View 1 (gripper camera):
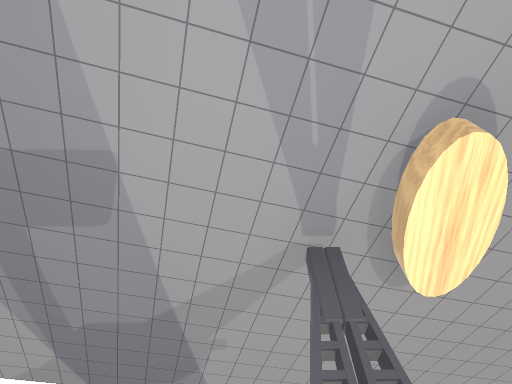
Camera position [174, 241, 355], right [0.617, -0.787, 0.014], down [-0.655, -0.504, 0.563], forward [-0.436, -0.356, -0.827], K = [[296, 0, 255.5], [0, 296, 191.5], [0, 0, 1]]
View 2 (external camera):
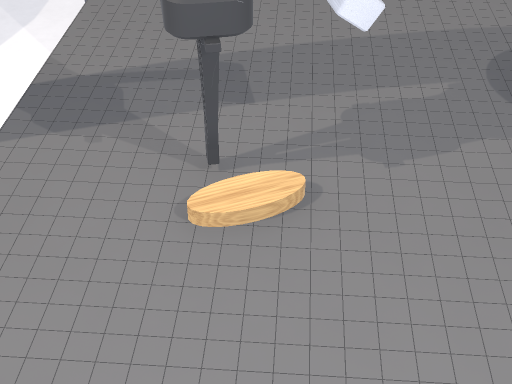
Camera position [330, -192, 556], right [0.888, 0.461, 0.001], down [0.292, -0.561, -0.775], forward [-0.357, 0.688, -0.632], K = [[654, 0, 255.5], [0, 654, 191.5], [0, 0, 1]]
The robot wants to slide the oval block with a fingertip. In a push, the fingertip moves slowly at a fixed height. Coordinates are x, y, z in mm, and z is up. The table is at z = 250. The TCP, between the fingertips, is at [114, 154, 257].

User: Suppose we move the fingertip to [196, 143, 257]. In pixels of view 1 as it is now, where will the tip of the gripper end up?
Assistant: [508, 135]

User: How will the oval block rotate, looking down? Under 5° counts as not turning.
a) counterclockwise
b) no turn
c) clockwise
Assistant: c
